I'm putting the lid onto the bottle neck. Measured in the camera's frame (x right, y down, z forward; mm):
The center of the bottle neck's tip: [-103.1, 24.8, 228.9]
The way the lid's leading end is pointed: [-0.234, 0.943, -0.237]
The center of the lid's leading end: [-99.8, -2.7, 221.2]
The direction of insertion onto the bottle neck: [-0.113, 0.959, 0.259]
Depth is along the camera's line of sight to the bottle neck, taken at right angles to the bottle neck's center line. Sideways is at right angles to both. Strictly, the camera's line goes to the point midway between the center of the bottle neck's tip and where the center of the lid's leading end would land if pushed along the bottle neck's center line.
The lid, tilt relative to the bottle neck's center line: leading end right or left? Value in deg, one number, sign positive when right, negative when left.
-18.3
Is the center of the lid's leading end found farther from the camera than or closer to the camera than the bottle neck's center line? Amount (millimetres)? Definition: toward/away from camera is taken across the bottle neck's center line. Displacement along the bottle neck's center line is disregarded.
0.3 mm closer
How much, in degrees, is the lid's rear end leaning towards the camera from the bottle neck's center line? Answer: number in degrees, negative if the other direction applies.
-23.7
